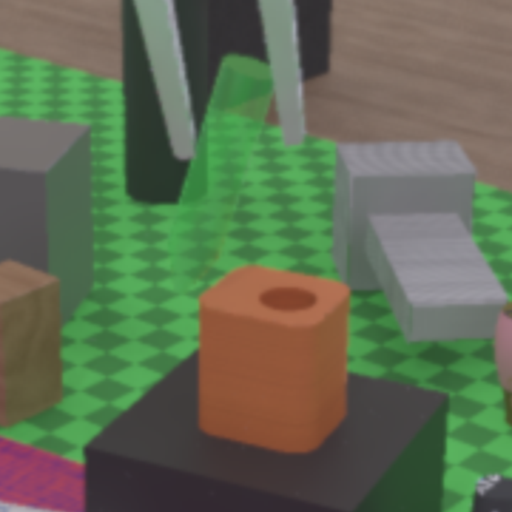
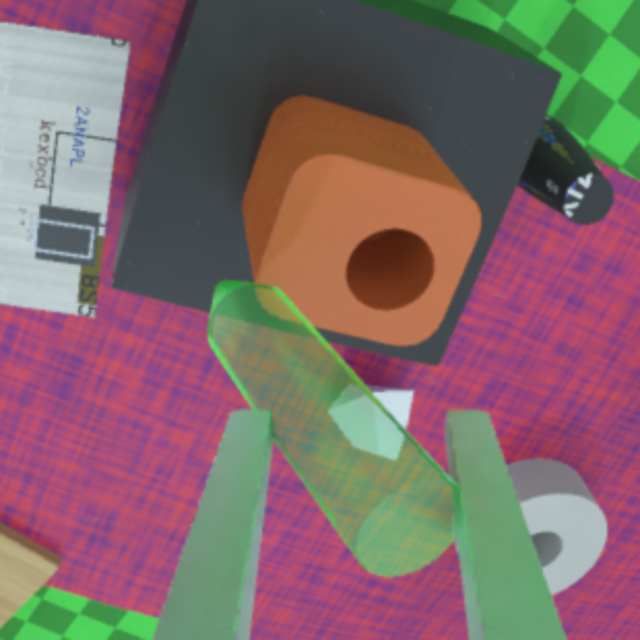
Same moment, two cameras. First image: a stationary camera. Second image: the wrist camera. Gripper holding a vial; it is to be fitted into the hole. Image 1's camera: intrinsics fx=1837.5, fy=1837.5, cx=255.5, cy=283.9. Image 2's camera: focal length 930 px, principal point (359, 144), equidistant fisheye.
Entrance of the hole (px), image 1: (288, 298)
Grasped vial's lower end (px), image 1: (180, 290)
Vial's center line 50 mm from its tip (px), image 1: (228, 138)
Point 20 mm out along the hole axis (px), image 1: (289, 235)
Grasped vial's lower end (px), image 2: (224, 289)
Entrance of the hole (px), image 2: (390, 270)
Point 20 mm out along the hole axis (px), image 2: (414, 319)
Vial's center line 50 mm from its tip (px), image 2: (338, 437)
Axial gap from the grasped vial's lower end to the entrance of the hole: 0.13 cm
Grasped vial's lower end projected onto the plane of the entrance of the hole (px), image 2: (224, 286)
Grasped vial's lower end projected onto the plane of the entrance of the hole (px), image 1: (180, 294)
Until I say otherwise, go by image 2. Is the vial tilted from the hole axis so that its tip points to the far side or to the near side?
Near side
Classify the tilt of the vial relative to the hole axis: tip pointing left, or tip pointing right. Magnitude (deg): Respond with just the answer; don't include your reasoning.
Left, 15°
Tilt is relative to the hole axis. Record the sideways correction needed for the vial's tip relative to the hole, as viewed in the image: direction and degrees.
Right, 15°
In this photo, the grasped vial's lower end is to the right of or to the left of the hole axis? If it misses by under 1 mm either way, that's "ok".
Left
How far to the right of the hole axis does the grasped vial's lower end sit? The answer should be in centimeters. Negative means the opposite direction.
-3.11
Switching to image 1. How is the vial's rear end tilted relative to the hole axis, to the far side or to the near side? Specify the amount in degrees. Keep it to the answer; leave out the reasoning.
Near side, 2°
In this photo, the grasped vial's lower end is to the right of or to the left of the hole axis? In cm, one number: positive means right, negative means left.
-3.17
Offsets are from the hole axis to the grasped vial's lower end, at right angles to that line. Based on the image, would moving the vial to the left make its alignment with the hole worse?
Yes
